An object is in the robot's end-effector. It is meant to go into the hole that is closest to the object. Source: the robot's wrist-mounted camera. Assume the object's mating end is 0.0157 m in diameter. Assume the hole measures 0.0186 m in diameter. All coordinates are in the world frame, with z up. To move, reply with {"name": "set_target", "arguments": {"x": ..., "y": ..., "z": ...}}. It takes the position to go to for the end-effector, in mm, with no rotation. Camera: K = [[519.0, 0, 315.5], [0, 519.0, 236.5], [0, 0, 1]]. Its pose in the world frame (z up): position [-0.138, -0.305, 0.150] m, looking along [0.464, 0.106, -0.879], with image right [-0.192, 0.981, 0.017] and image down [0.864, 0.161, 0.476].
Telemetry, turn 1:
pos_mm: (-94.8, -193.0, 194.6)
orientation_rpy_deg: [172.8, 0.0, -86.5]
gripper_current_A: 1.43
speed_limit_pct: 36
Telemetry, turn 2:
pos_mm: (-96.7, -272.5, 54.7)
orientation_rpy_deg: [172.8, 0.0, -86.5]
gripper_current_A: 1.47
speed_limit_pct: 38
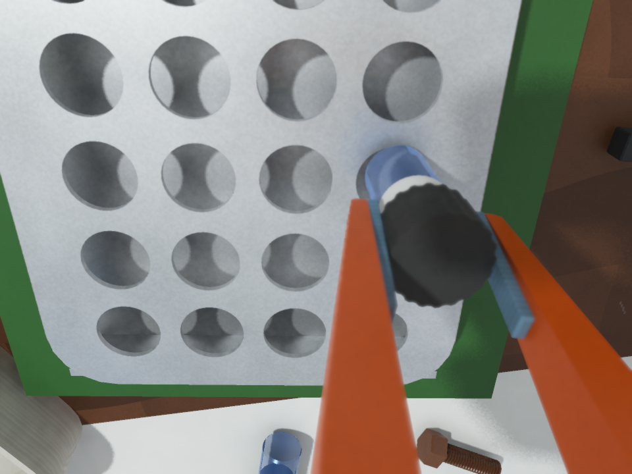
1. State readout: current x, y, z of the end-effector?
(-96.7, -272.5, 54.7)

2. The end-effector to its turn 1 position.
{"name": "set_target", "arguments": {"x": -94.8, "y": -193.0, "z": 194.6}}
